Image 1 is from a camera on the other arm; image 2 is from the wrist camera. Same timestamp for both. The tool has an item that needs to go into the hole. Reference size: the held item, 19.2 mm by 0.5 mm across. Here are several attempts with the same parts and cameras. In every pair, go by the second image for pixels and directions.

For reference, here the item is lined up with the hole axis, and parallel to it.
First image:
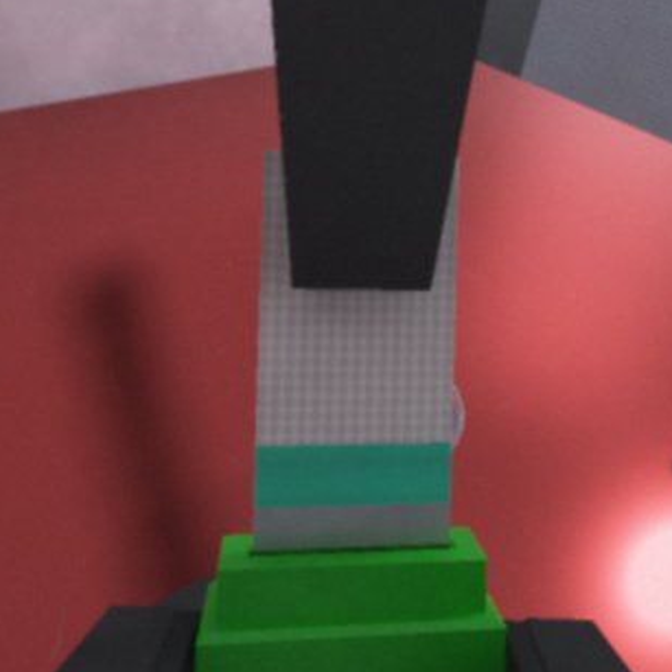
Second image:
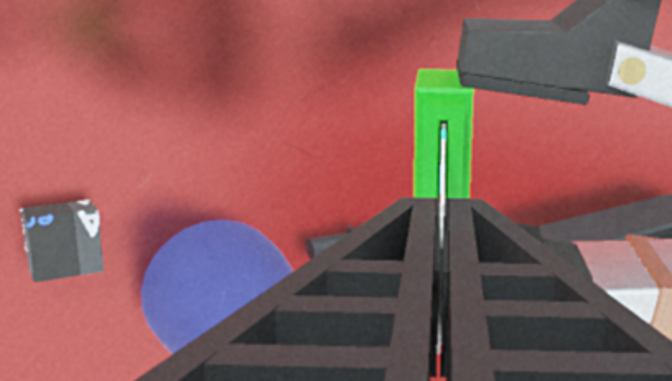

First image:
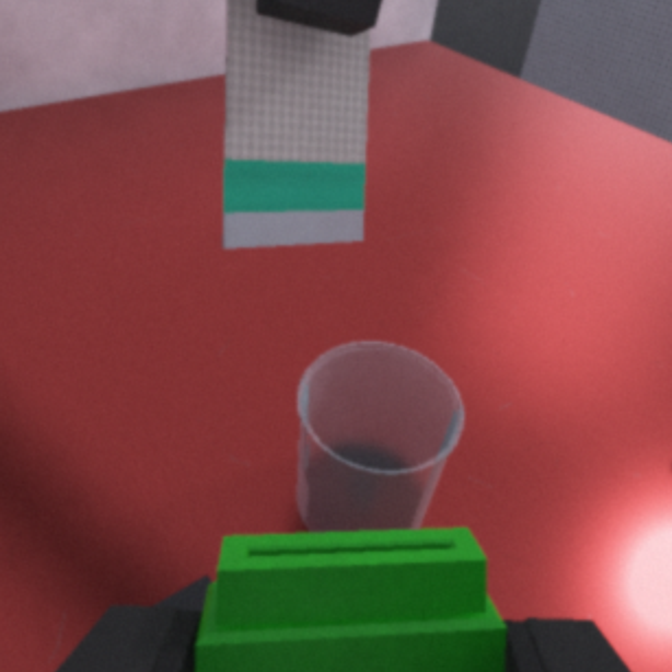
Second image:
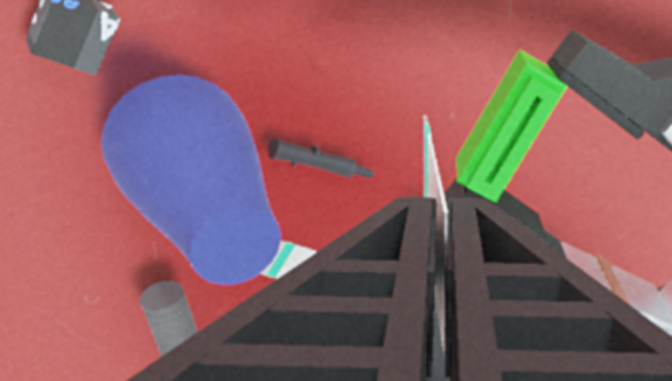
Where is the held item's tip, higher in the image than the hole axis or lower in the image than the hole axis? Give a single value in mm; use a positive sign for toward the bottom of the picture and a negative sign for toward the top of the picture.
-3
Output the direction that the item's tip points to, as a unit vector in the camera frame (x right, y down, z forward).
[-0.09, -0.40, 0.91]
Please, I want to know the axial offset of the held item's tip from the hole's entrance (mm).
29 mm

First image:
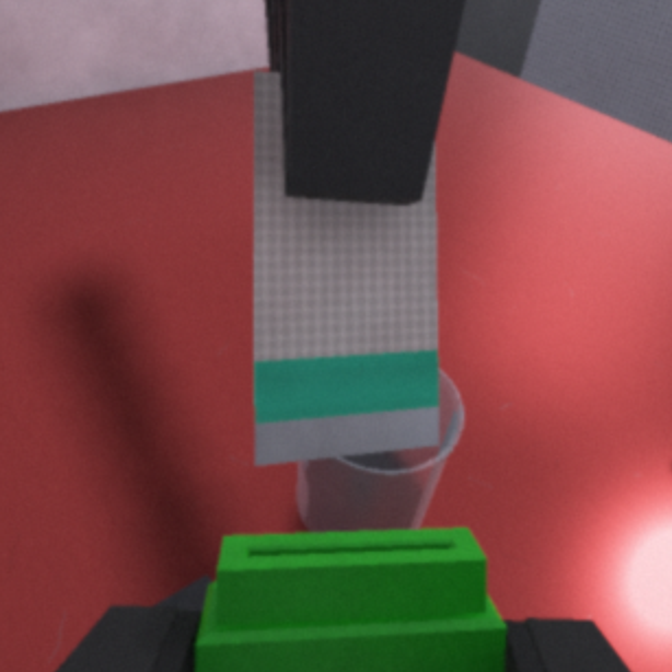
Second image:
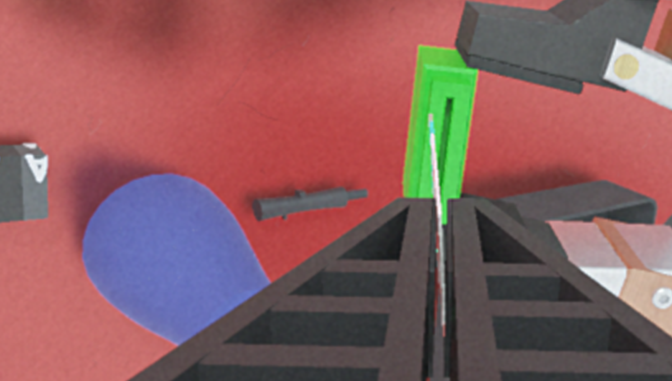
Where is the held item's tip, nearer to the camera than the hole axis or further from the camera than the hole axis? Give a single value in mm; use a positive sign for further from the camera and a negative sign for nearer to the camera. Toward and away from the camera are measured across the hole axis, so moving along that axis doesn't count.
-1
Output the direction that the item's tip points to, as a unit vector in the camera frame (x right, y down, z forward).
[-0.05, -0.41, 0.91]
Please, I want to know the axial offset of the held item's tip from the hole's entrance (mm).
8 mm

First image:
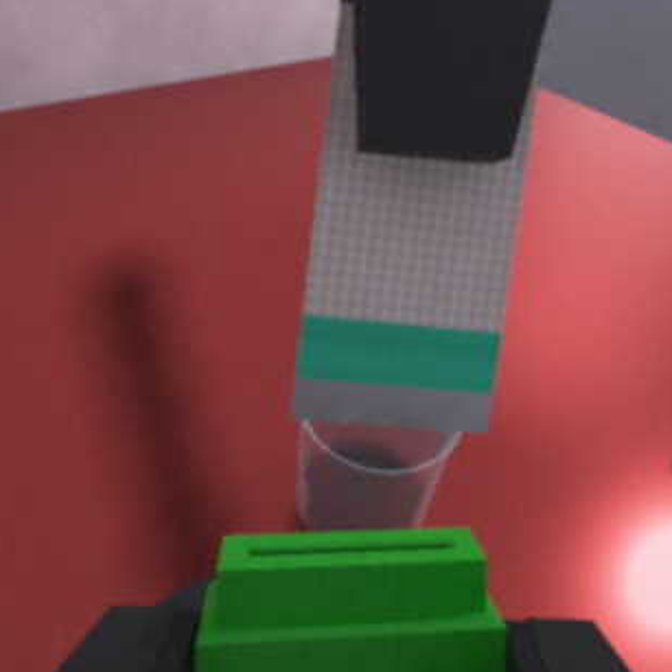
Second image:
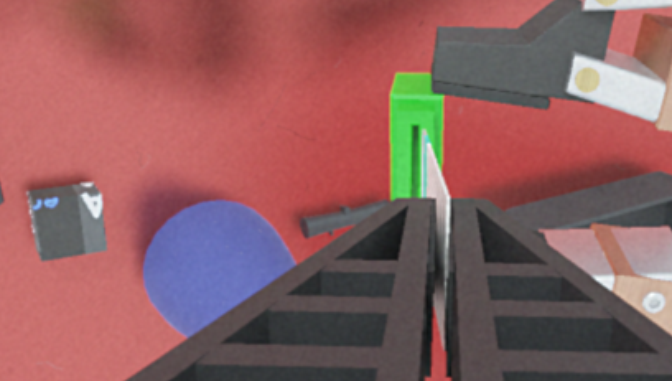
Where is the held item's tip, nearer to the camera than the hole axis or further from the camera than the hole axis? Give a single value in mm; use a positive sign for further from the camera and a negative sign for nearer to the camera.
-3
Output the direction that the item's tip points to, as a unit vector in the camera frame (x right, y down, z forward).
[-0.10, -0.31, 0.95]
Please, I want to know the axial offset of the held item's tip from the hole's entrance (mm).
12 mm

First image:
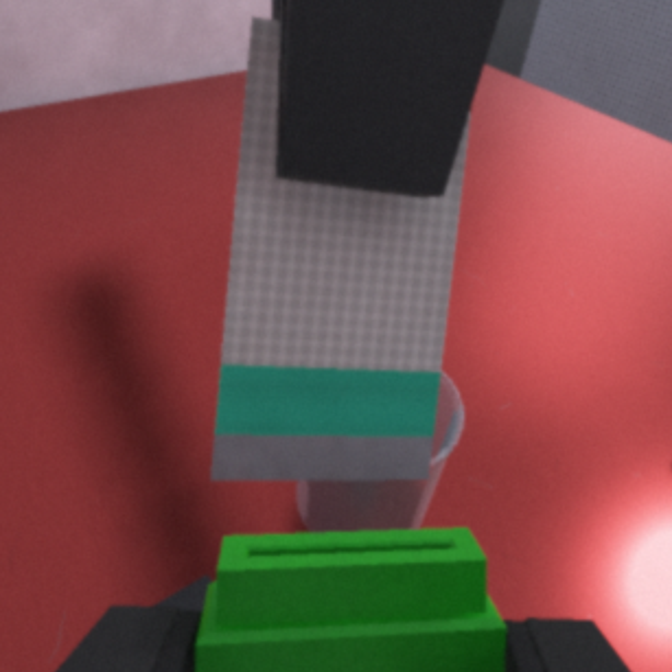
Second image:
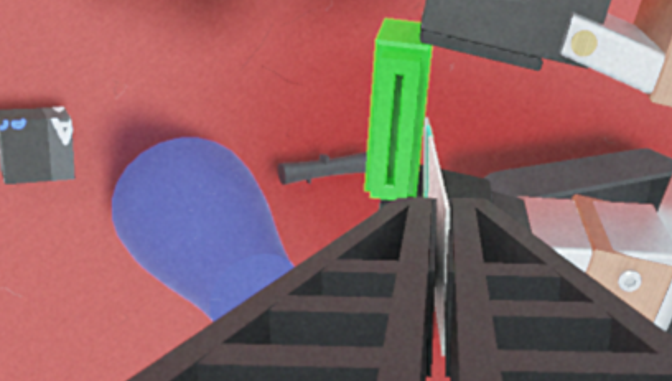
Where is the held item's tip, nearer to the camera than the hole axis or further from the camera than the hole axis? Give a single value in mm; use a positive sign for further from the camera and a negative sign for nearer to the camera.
3
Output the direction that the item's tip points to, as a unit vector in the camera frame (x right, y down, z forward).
[-0.09, -0.38, 0.92]
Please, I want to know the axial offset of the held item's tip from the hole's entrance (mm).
9 mm

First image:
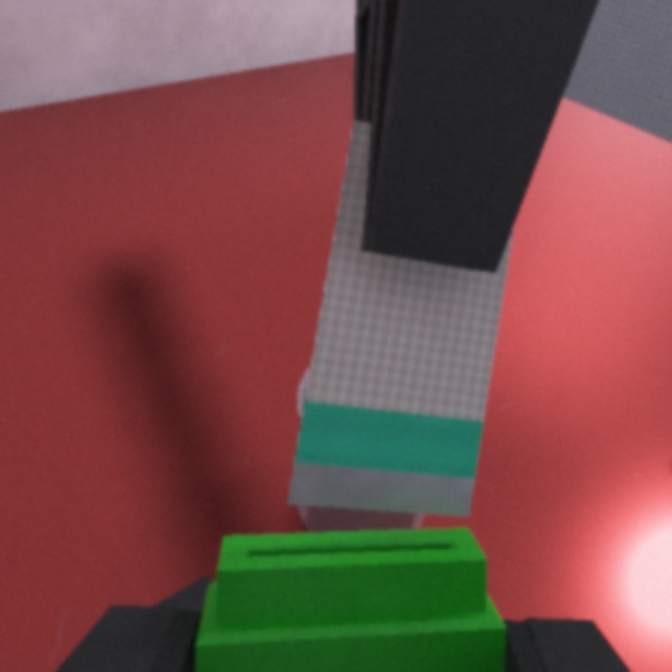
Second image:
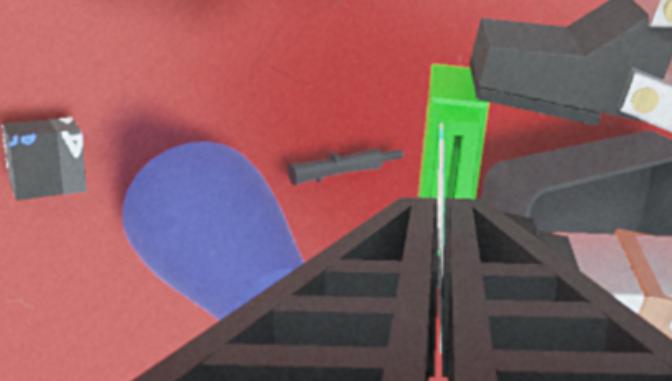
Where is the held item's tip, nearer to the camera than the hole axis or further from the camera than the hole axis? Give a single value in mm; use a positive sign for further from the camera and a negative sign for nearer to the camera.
-3
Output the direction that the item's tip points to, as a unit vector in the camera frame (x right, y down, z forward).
[0.00, -0.35, 0.94]
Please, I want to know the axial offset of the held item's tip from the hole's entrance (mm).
3 mm
